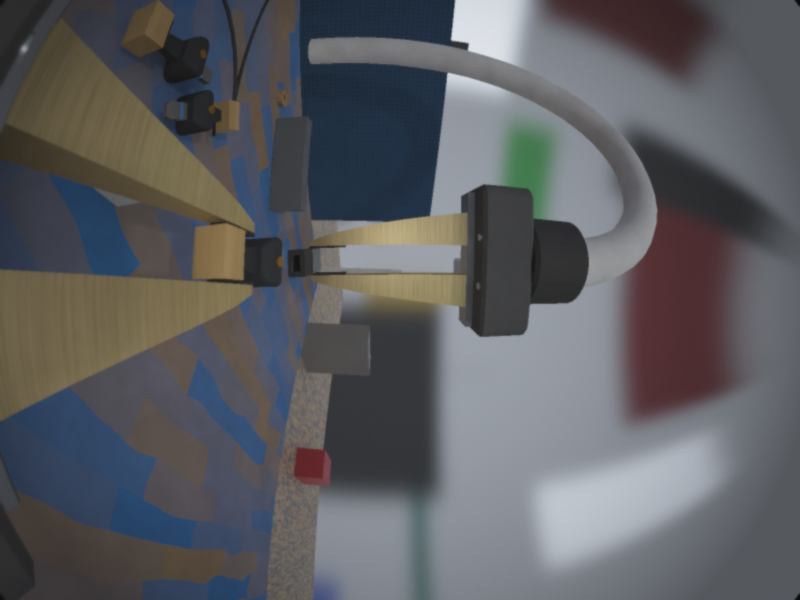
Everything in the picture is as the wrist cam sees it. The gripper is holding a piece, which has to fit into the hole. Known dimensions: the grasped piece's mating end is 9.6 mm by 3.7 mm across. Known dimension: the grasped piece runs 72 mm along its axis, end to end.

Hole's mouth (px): (296, 263)
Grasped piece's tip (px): (281, 267)
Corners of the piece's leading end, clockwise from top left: (279, 261), (283, 261), (283, 273), (279, 273)
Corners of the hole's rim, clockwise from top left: (292, 255), (299, 255), (300, 271), (293, 271)
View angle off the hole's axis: 20°
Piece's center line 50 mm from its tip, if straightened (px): (239, 277)
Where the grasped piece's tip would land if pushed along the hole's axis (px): (295, 263)

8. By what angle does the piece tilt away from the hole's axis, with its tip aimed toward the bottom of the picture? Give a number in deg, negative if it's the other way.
10

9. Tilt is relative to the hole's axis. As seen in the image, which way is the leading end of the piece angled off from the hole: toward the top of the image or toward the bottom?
bottom

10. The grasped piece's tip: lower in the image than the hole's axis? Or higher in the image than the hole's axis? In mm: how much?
Lower, 0.1 mm

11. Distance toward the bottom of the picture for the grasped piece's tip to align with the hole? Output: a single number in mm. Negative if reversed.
-0.1
